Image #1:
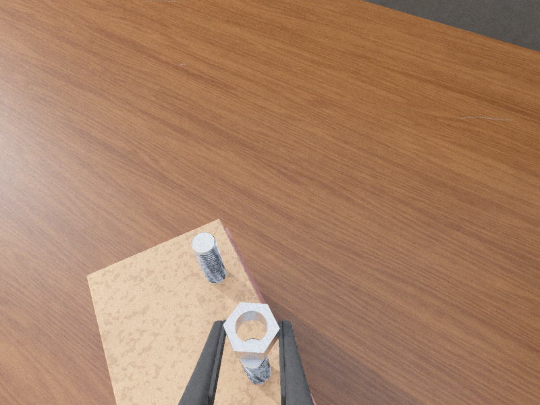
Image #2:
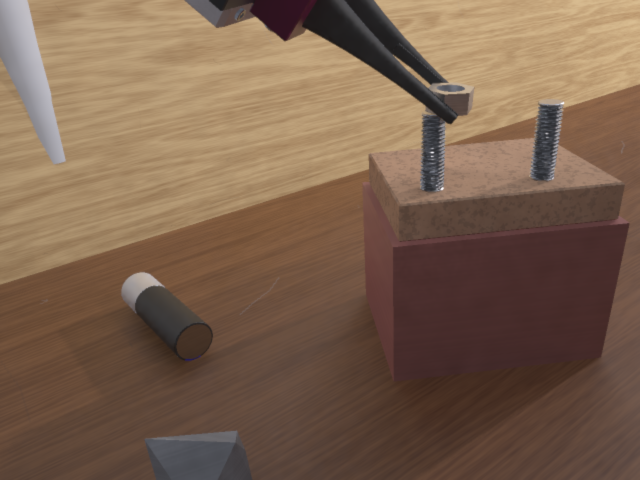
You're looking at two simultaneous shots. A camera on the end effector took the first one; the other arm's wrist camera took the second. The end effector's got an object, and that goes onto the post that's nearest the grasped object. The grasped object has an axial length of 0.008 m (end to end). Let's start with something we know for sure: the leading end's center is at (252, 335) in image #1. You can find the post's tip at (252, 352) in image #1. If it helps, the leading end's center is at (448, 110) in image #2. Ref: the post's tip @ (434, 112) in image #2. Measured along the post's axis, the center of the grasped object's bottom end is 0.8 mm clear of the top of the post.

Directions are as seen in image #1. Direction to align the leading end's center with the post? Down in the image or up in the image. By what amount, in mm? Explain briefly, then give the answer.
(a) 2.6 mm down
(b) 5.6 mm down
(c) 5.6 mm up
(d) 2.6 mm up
Leading end at (252, 335), post at (252, 352)
Gap along the axis ≈ 0.8 mm
Pushed straight on, it lands at (252, 335)
Its miss has a component of 16.9 px up in the image
Scale that way ≈ 3.04 px/mm
Offset = 16.9 / 3.04 = 5.6 mm
=> b
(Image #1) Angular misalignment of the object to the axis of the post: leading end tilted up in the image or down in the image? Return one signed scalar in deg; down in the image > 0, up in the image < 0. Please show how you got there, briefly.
Leading end at (252, 335)
10 mm back along its center line: (251, 324)
If it were straight, that would be at (249, 326)
The difference has a component of 1.7 px up in the image
At about 3.14 px/mm, that's 1.7 / 3.14 = 0.5 mm
Its tail end leans asin(0.5 / 10) = 3° that way, so its leading end points down in the image
=> 3
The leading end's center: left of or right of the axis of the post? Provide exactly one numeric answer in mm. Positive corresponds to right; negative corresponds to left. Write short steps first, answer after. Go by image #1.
Leading end at (252, 335), post at (252, 352)
Gap along the axis ≈ 0.8 mm
Pushed straight on, it lands at (252, 335)
Its miss has a component of 0.5 px left
Scale that way ≈ 2.94 px/mm
Offset = 0.5 / 2.94 = 0.2 mm
=> -0.2
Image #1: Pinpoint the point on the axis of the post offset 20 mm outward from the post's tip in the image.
(247, 336)
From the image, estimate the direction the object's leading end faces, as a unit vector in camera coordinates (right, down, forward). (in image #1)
[0.00, 0.60, 0.80]
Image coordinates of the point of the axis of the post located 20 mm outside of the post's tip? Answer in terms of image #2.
(435, 58)
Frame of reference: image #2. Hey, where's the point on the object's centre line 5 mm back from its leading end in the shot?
(449, 97)
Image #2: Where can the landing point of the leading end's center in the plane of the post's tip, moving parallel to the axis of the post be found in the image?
(448, 112)
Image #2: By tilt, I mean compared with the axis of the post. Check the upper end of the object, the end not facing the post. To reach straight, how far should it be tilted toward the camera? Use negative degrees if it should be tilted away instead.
-3°
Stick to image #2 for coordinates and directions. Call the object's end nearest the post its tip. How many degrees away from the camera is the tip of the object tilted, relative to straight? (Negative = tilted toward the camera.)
3°
